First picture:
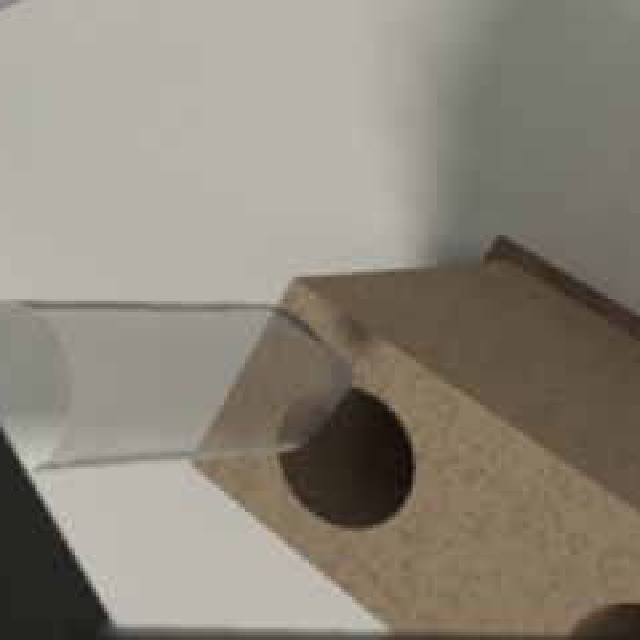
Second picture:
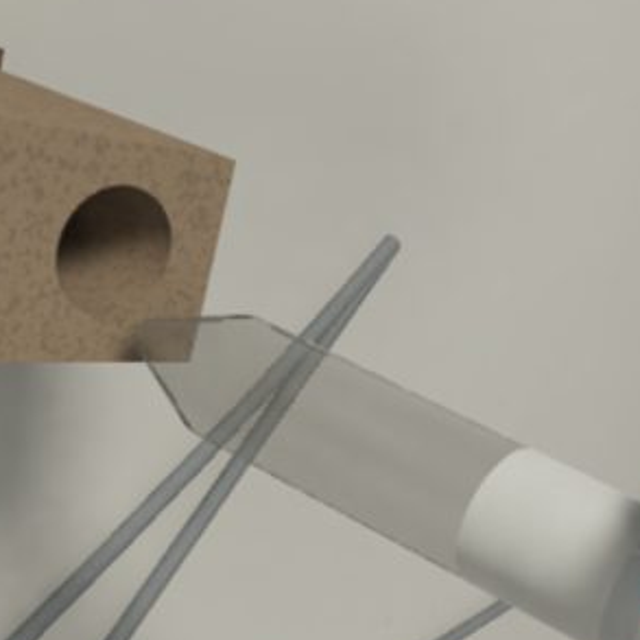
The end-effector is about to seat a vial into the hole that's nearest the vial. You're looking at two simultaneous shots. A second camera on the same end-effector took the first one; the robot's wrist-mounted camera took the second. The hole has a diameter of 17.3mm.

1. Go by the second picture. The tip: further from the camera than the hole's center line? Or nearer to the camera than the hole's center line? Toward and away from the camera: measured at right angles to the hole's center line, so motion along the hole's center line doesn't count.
further
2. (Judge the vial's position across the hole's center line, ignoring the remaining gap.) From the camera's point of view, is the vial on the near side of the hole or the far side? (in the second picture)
The far side.
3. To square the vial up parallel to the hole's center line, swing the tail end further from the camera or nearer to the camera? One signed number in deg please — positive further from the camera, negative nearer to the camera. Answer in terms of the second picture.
-3.6
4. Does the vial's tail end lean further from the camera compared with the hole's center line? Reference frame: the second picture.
yes
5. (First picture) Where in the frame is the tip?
[337, 375]
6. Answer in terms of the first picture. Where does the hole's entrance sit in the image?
[343, 456]
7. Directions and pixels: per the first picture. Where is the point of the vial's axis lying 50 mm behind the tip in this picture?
[54, 384]
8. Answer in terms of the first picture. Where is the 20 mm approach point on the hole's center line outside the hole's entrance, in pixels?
[248, 476]
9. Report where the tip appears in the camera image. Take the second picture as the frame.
[145, 333]
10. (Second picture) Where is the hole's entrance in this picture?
[116, 251]
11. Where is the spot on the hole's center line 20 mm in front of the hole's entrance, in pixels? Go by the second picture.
[225, 300]
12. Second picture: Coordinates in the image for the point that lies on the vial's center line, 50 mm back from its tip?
[449, 489]
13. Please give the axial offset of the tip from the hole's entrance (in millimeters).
4.0 mm
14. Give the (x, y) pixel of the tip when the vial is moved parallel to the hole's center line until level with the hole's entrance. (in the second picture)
[125, 323]
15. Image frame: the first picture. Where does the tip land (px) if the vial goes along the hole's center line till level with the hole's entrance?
[355, 372]
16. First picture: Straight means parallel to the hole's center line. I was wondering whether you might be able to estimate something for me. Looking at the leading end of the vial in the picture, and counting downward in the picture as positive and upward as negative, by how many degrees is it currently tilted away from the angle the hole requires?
+3.7°
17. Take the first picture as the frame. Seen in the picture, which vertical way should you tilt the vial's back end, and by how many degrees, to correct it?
Down, 3.7°
